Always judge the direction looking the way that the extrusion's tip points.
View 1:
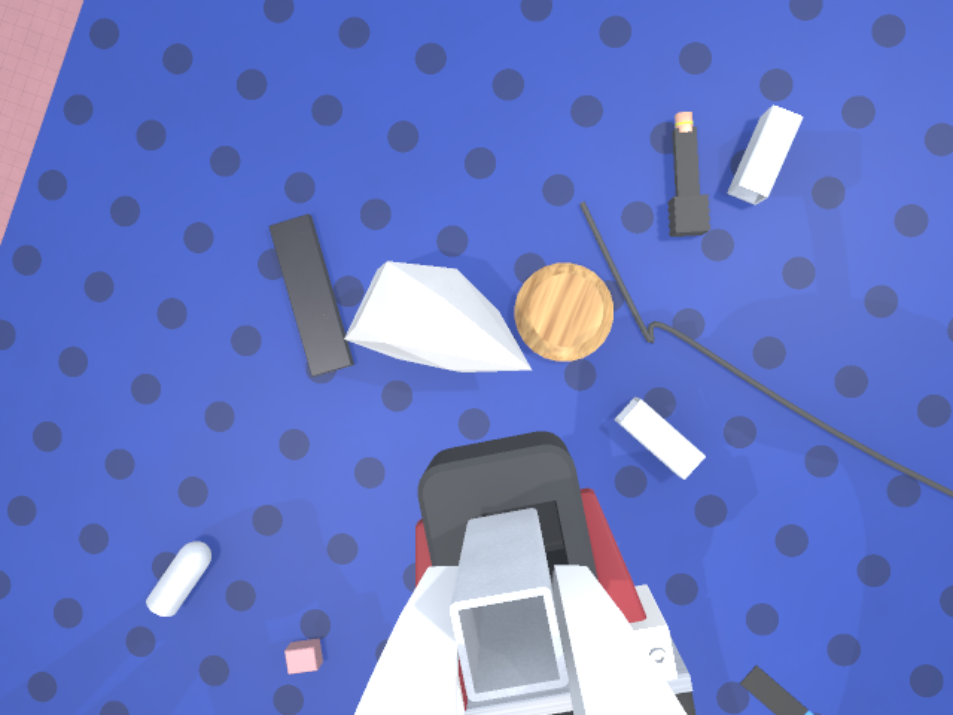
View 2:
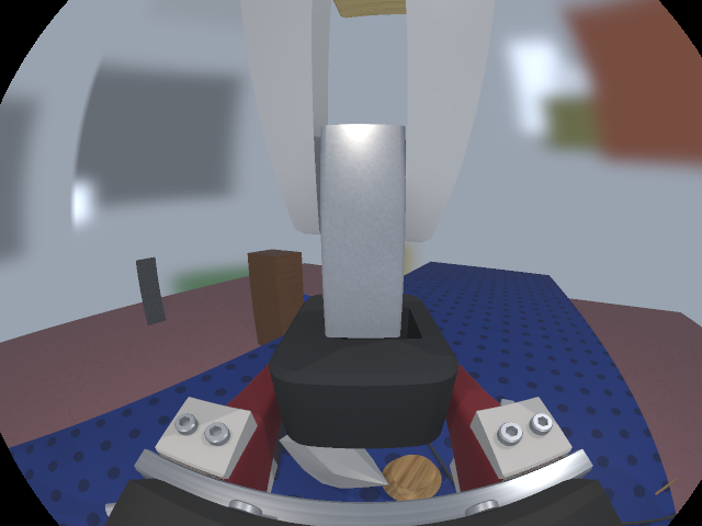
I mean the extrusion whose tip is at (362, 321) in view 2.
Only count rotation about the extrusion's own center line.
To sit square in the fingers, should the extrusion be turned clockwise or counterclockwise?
Clockwise
